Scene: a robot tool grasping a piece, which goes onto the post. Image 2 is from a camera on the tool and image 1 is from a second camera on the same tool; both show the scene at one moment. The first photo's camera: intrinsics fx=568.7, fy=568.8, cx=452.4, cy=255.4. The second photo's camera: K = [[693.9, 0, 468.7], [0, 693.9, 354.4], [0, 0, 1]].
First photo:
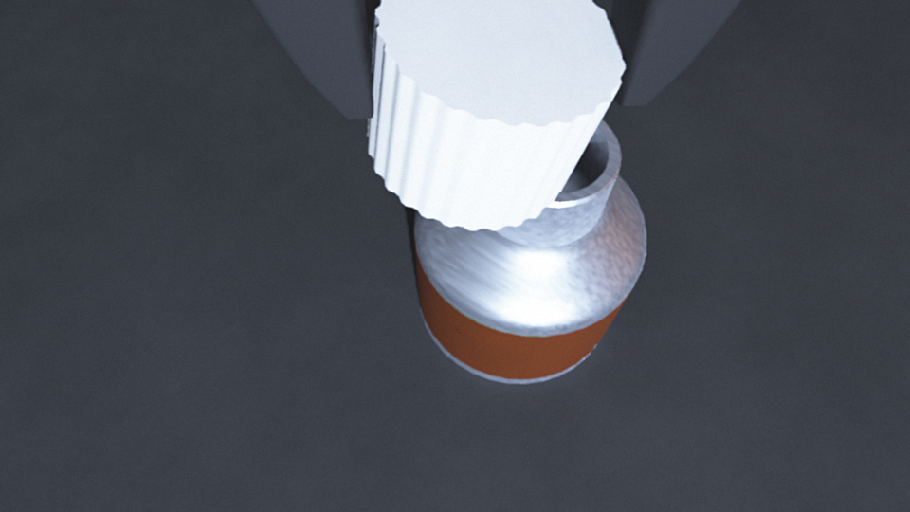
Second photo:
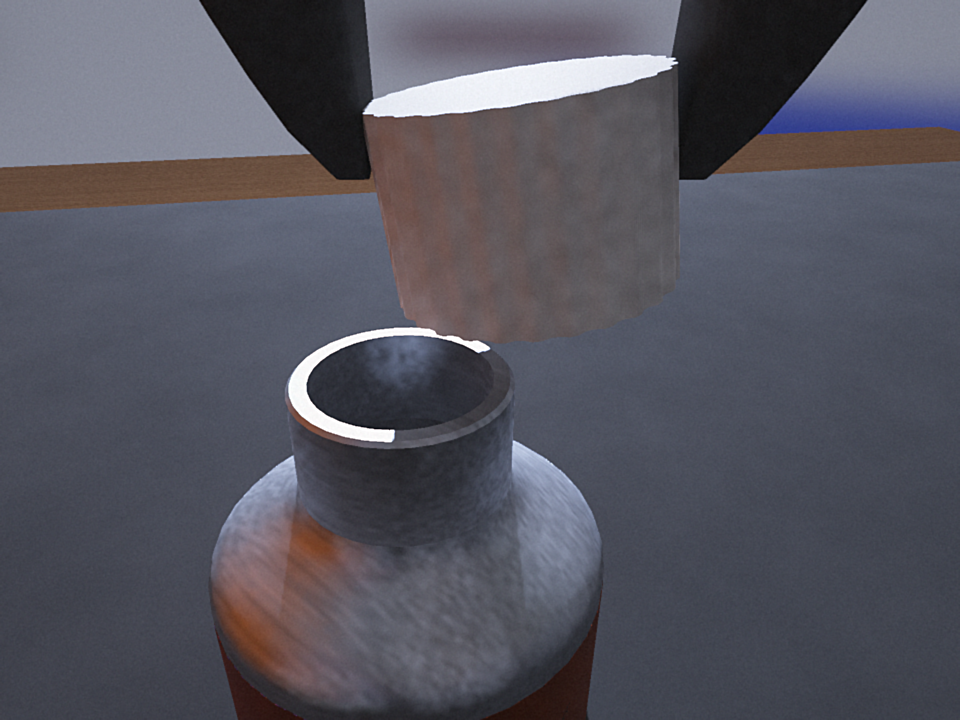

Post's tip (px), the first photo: (549, 146)
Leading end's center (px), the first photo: (469, 145)
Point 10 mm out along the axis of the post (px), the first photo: (557, 113)
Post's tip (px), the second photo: (401, 376)
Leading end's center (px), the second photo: (536, 279)
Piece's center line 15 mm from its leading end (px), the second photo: (524, 174)
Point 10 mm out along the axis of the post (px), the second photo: (397, 311)
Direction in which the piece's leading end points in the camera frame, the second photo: [0.15, 0.88, 0.45]
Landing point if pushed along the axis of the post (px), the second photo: (532, 348)
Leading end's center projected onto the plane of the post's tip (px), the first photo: (467, 181)

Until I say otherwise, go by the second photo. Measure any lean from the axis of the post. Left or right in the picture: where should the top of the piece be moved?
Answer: Right

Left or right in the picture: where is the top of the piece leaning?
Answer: Left

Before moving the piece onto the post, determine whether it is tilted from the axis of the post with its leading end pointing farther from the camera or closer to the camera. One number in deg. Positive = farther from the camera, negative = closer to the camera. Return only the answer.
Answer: -1

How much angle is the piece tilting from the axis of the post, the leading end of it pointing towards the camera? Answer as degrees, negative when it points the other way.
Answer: 1

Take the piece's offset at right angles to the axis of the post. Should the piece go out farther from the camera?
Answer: No

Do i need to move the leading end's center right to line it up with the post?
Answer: No

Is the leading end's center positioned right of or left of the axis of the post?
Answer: Right

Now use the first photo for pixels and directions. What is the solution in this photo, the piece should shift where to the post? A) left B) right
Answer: B

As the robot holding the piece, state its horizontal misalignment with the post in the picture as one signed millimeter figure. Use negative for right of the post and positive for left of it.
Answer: +16.2 mm
